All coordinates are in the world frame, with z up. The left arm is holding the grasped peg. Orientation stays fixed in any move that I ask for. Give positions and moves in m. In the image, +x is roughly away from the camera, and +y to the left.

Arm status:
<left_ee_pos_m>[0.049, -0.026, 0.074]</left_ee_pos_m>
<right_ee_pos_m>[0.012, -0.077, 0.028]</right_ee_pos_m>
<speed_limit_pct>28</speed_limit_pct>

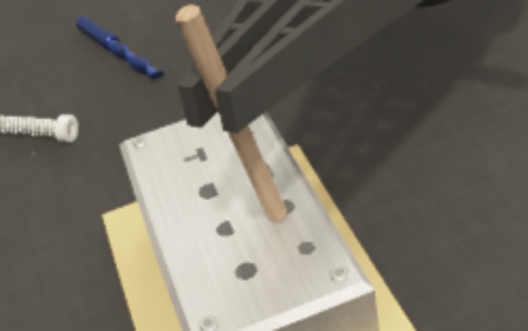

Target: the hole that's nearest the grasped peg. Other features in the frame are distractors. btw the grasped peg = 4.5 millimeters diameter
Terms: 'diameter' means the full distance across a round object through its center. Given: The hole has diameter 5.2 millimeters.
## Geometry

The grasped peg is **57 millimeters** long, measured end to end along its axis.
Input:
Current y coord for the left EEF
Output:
-0.026
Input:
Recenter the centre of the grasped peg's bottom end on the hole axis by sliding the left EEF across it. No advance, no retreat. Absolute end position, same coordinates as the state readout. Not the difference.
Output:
[0.052, -0.027, 0.074]
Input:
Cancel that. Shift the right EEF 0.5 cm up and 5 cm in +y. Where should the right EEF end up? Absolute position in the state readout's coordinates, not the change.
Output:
[0.012, -0.027, 0.033]
